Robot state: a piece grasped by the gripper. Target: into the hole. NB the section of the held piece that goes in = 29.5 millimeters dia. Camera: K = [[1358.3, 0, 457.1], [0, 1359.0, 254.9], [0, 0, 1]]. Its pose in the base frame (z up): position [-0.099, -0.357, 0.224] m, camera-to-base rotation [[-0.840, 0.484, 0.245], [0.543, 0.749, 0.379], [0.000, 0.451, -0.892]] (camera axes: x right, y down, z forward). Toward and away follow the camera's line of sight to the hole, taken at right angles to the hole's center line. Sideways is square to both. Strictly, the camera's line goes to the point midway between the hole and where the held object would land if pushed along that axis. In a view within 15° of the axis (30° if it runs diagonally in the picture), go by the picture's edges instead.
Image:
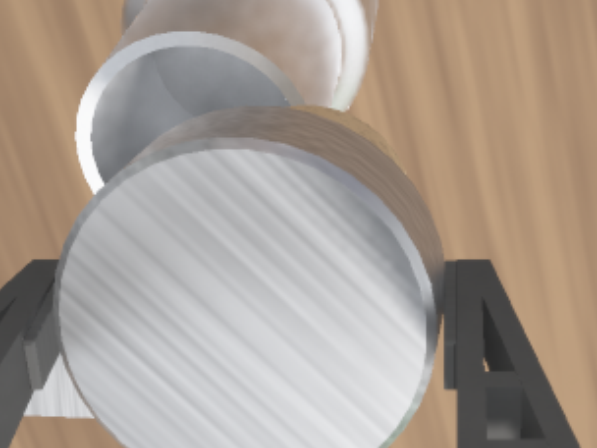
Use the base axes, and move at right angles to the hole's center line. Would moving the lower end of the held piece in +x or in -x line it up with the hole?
+x

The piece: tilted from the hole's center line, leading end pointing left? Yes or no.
no

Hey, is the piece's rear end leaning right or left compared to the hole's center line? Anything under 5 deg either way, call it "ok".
left

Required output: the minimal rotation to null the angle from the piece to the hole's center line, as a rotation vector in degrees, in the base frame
[-8, 1, 0]

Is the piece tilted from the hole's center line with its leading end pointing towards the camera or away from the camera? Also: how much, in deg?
away, 6 deg

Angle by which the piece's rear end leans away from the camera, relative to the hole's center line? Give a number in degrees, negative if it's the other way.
-6

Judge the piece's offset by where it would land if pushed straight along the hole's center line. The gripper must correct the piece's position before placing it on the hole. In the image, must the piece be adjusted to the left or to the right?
To the left

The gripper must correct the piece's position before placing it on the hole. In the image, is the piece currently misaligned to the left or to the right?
To the right

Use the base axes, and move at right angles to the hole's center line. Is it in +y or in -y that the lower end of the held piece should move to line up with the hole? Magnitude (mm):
-y, 12.6 mm

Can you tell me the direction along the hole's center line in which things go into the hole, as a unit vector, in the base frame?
[0.00, 0.00, -1.00]

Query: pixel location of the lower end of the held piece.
(311,205)

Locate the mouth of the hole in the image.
(197,147)

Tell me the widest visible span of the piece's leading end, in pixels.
205 px

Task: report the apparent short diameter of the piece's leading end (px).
191 px

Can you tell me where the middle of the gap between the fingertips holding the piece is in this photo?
(262,282)

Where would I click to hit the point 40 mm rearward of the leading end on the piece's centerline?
(251,312)

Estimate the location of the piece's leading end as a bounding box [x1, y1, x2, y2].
[210, 105, 412, 300]

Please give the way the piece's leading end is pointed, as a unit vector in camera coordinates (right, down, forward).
[0.06, -0.33, 0.94]

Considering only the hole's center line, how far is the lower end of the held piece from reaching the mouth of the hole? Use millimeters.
11.3 mm

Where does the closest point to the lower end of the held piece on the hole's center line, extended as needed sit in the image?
(182,179)

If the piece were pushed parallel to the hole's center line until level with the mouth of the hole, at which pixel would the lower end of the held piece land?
(319,172)

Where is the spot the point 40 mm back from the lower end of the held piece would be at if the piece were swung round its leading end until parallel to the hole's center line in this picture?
(276,357)
